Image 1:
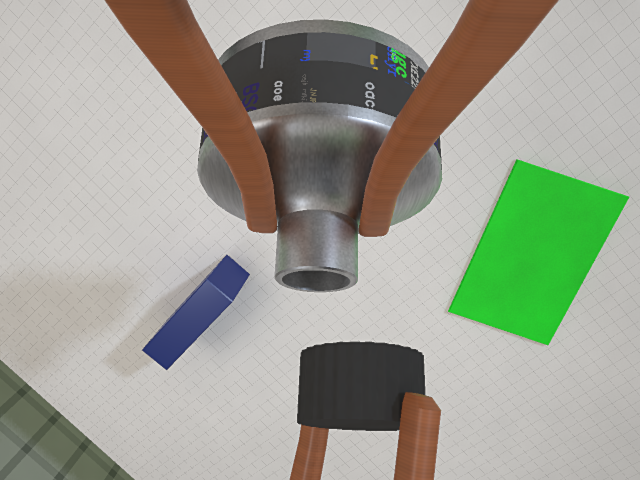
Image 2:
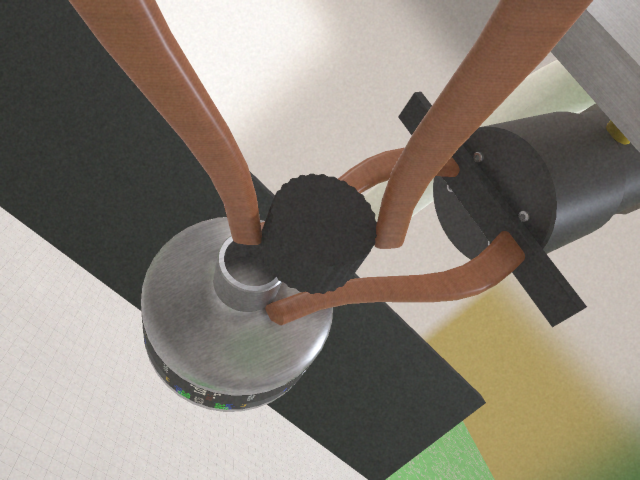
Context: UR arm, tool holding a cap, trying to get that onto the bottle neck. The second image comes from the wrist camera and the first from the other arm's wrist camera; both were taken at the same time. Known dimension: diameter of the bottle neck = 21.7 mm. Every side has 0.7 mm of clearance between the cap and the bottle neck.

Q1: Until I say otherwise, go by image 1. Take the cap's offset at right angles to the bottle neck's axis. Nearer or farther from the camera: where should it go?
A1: farther
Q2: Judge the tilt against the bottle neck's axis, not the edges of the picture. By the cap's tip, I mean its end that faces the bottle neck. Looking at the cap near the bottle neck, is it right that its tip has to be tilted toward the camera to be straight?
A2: Yes
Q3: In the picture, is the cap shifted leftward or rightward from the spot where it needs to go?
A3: It's shifted rightward.
